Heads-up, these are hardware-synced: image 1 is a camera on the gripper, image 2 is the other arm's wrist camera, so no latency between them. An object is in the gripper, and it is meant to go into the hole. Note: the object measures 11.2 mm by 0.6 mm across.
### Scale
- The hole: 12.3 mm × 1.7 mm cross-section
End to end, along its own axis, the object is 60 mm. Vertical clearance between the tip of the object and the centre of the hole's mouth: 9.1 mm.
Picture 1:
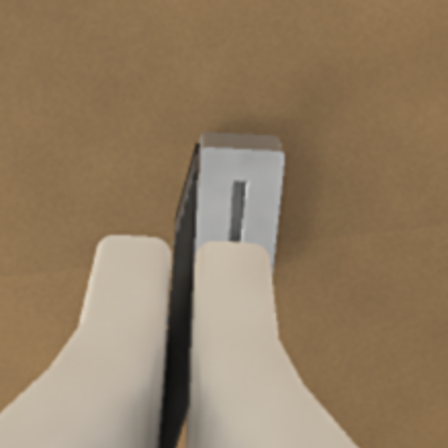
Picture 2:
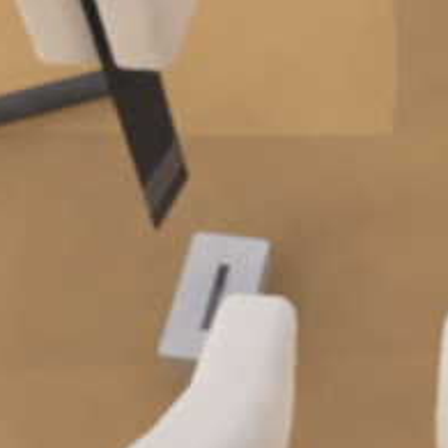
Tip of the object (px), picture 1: (187, 179)
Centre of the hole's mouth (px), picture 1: (237, 219)
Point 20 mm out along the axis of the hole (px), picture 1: (247, 285)
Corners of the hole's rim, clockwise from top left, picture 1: (234, 182), (246, 182), (239, 256), (228, 256)
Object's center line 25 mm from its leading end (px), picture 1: (182, 263)
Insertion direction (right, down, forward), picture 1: [-0.02, -0.32, 0.95]
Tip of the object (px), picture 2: (172, 202)
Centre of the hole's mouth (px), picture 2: (215, 295)
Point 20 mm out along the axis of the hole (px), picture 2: (199, 217)
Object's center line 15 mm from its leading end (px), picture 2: (152, 138)
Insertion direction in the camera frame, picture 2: [0.00, 0.65, 0.76]
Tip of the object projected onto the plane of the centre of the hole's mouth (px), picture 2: (180, 237)
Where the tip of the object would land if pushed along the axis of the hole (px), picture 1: (186, 155)

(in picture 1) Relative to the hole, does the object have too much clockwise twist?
Yes.

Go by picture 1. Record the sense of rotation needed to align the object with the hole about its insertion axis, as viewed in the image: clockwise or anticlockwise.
anticlockwise

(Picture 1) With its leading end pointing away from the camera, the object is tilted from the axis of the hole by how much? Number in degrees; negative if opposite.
+1

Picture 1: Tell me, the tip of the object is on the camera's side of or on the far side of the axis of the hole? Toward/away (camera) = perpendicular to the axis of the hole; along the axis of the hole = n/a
Camera's side

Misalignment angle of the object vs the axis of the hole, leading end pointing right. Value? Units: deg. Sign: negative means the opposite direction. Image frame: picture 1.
+3

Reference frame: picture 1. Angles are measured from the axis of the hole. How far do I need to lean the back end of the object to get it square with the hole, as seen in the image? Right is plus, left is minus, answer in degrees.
3°

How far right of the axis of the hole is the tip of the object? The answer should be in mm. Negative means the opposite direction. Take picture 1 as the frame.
-6.5

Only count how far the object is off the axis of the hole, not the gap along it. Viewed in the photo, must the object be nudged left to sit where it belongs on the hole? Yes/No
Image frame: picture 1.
No

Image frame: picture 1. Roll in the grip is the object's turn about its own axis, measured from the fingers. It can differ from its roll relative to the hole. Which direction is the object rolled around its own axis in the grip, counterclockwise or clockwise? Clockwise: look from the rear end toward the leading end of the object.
Clockwise

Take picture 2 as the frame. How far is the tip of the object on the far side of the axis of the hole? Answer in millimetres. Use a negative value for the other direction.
+12.6
